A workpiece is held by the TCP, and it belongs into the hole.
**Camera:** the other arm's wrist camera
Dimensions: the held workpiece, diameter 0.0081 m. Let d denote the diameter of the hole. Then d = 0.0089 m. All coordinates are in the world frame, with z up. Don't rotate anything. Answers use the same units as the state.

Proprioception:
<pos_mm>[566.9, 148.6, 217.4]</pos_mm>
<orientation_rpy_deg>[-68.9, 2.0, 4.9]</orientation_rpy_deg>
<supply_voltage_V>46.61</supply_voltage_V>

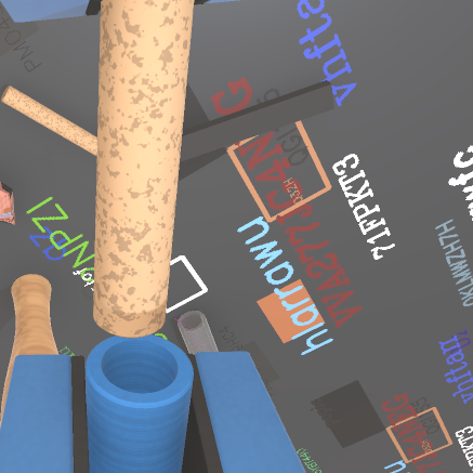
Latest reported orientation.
[-68.9, 2.0, 4.9]

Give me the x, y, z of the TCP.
[566.9, 148.6, 217.4]

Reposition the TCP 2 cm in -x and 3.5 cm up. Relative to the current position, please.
[-20.0, 0.0, 35.0]
